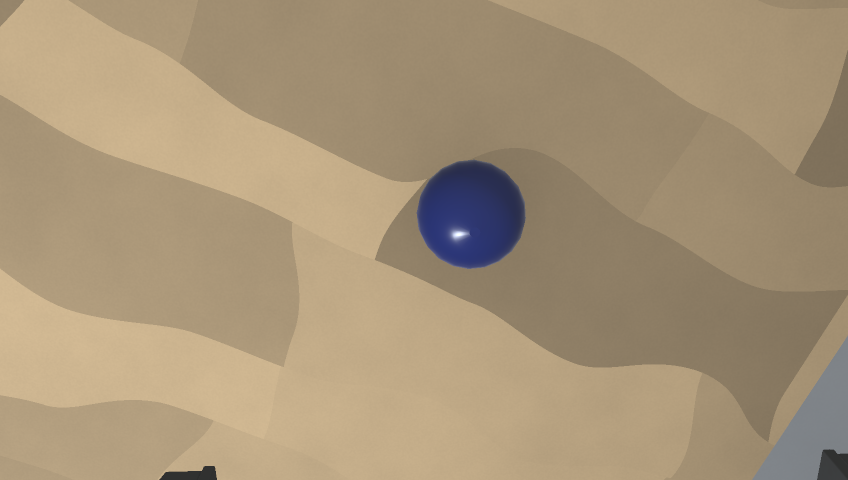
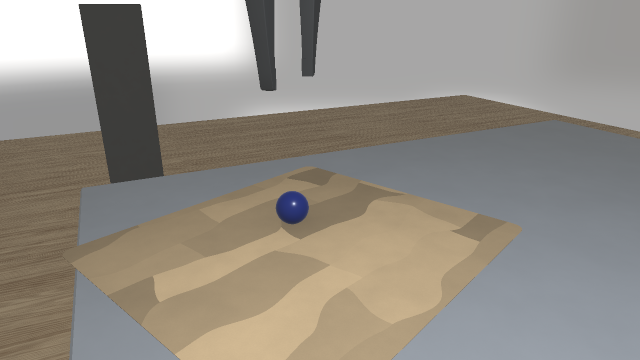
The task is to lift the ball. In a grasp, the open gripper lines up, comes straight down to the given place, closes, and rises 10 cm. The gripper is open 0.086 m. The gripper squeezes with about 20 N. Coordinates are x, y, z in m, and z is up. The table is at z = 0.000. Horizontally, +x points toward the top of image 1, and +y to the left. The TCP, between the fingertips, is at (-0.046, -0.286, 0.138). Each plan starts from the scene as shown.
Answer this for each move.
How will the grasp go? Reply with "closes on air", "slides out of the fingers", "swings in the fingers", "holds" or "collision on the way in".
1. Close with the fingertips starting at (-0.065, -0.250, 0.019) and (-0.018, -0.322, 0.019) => holds
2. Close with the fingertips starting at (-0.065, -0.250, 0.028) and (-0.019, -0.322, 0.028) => slides out of the fingers
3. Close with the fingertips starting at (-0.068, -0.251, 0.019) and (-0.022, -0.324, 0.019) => holds
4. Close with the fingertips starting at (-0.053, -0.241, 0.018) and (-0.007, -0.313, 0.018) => slides out of the fingers
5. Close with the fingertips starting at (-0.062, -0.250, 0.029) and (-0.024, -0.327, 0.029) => slides out of the fingers
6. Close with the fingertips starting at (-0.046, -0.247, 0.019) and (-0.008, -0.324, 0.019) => slides out of the fingers
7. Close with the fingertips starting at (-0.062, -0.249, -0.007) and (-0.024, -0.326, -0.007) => collision on the way in
